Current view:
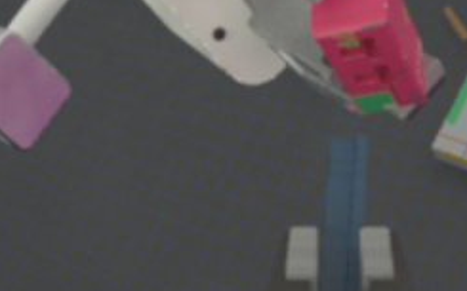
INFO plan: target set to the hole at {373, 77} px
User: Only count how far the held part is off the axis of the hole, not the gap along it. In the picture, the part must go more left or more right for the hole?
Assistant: More right
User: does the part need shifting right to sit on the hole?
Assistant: yes
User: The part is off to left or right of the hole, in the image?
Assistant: Left
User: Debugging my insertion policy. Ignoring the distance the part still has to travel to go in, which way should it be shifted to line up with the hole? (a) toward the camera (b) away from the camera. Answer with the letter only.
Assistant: b
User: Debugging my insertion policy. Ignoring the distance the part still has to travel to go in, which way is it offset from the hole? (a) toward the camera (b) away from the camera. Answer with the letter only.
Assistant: a
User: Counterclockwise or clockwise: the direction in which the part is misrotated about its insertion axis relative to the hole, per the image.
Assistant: clockwise
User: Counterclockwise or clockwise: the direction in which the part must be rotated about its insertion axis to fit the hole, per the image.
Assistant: counterclockwise
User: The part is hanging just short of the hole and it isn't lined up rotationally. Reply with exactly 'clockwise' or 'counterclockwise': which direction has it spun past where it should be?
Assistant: clockwise
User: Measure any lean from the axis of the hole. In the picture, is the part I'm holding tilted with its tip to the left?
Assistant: No
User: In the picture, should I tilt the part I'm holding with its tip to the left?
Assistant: Yes
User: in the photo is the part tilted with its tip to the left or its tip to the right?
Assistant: right
